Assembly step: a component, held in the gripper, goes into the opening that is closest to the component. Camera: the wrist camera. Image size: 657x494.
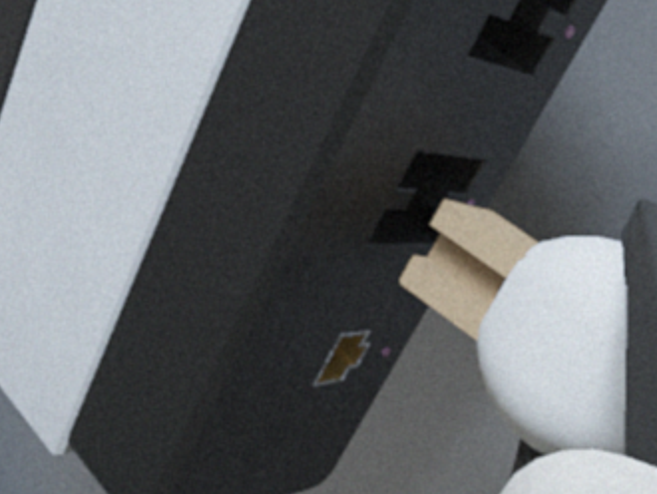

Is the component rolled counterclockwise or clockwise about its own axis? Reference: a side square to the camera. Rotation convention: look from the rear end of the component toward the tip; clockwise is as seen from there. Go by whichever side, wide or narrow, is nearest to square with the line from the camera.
counterclockwise
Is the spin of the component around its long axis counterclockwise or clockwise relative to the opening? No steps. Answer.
clockwise
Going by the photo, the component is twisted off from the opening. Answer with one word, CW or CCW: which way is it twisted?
CW
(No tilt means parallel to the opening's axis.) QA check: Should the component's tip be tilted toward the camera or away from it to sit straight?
The tip should be tilted 2° away from the camera.
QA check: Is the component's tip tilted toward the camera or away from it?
The tip is tilted 2° toward the camera.
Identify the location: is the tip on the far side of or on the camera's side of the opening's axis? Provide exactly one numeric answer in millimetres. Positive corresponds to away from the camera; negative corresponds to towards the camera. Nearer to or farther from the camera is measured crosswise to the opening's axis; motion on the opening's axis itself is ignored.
4
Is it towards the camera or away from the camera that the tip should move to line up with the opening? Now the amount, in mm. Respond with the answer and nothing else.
towards, 4 mm
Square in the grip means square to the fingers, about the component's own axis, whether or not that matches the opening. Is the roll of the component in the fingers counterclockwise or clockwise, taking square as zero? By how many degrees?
clockwise, 16 deg
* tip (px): [444, 243]
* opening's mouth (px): [427, 201]
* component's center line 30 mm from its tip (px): [573, 335]
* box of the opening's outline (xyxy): [372, 152, 479, 245]
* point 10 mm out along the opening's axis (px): [464, 235]
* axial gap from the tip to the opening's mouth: 6 mm
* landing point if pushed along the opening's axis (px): [423, 223]
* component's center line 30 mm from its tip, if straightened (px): [559, 349]
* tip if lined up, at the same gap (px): [449, 222]
